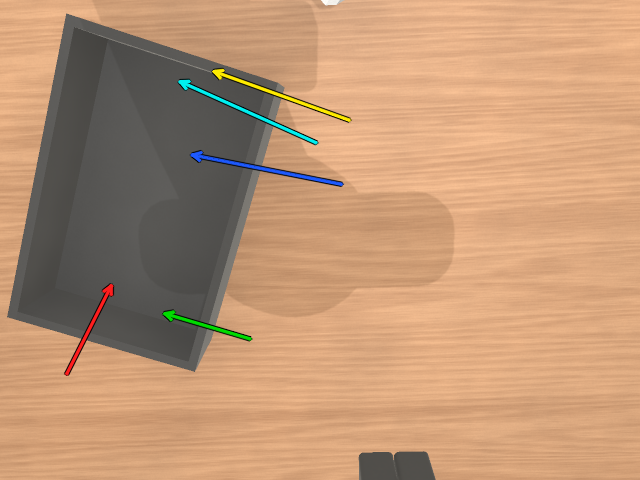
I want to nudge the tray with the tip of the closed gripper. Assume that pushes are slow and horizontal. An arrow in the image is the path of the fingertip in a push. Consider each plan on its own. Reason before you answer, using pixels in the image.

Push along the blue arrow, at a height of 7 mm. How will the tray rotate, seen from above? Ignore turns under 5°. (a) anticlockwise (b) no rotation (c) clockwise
Center of mass: [153, 197]
Path: [341, 184] to [192, 154]
Looking along the push, its line passes 23 mm right of the center of mass.
Pushing on the right turns it counterclockwise.
Answer: a

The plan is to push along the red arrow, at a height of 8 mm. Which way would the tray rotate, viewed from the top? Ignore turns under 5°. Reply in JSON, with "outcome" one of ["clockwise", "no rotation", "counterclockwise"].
Center of mass: [153, 197]
Path: [66, 373] to [111, 285]
The line of the push goes through the center of mass.
That leaves almost no lever to turn it.
Answer: {"outcome": "no rotation"}
